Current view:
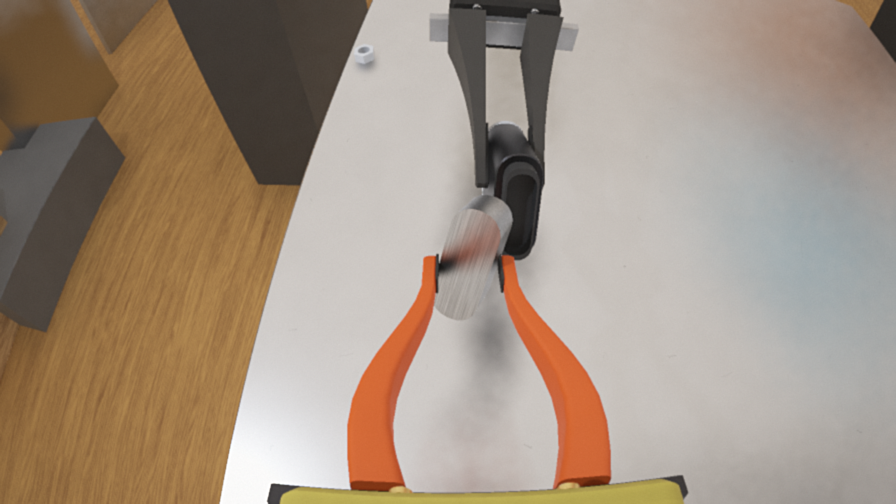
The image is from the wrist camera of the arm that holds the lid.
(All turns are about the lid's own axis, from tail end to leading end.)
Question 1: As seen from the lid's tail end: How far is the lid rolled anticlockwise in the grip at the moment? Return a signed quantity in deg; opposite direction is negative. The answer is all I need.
-15
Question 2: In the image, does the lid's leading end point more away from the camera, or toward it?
Away
